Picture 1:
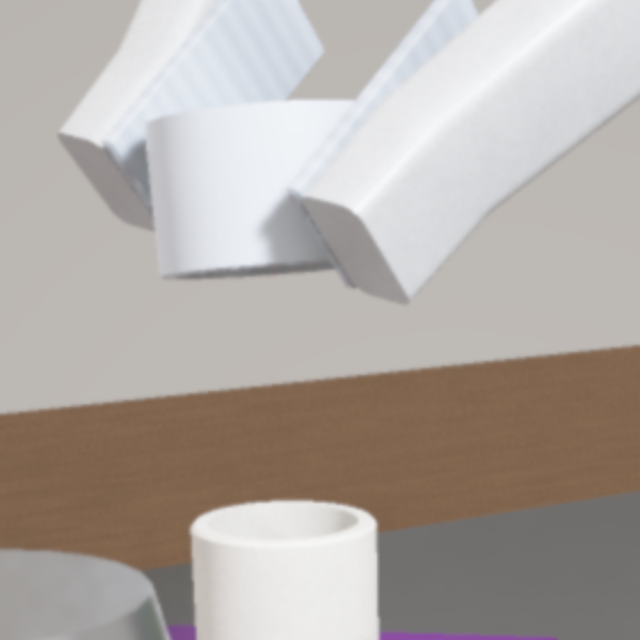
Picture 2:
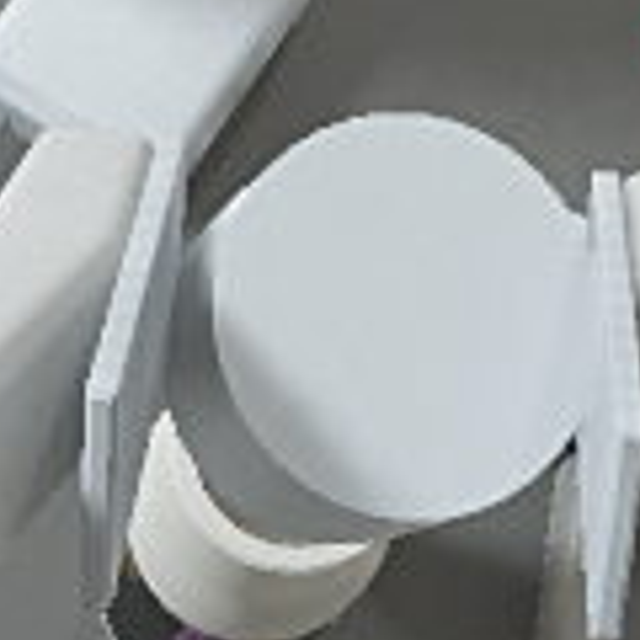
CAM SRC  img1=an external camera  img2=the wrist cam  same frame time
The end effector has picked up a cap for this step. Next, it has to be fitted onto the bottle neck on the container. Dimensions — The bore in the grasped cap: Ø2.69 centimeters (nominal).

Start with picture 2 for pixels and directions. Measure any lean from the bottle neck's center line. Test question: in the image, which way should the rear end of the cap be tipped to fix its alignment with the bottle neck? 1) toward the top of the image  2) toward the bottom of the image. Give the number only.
1
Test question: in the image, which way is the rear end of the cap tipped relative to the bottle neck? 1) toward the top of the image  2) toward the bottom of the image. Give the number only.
2
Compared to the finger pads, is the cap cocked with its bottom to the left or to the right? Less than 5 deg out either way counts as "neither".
Left
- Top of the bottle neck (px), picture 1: [283, 521]
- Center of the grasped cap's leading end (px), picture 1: [278, 270]
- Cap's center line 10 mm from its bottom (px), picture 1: [271, 191]
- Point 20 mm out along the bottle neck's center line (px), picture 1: [278, 374]
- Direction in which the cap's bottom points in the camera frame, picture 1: [0.08, 0.98, 0.19]
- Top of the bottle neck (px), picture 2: [300, 438]
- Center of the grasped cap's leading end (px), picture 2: [342, 353]
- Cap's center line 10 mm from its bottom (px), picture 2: [377, 332]
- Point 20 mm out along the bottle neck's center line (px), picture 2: [328, 392]
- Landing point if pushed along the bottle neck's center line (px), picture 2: [293, 437]
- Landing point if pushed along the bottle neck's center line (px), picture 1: [287, 522]
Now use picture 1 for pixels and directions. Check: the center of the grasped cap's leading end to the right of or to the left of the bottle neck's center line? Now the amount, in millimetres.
0 mm
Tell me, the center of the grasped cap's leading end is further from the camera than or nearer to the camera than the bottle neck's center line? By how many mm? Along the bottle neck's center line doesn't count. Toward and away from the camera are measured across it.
Nearer, 1 mm
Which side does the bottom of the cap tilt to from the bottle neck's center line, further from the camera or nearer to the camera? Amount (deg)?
Nearer, 8 deg
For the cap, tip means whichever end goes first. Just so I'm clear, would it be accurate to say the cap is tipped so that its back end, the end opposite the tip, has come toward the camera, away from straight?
No
